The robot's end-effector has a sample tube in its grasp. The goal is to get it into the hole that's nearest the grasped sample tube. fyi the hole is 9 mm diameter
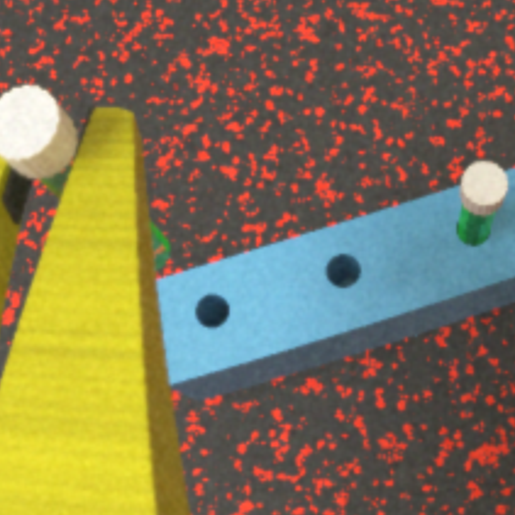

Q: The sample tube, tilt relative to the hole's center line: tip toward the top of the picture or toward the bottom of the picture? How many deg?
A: 0°
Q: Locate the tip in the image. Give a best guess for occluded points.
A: (151, 252)
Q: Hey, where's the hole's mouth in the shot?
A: (212, 311)
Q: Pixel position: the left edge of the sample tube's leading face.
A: (133, 252)
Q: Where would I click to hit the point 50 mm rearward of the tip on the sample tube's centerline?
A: (63, 165)
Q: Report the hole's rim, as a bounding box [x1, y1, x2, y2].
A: [195, 294, 229, 328]
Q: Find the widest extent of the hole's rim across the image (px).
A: 35 px
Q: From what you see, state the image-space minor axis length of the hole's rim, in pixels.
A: 34 px
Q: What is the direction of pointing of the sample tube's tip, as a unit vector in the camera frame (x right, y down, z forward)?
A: [0.00, 0.36, 0.93]
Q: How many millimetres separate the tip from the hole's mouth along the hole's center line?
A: 59.8 mm
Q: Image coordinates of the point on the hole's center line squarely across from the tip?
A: (151, 252)
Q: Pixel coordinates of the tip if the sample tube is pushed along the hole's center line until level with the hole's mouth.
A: (212, 311)
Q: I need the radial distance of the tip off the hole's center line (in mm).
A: 0.1 mm
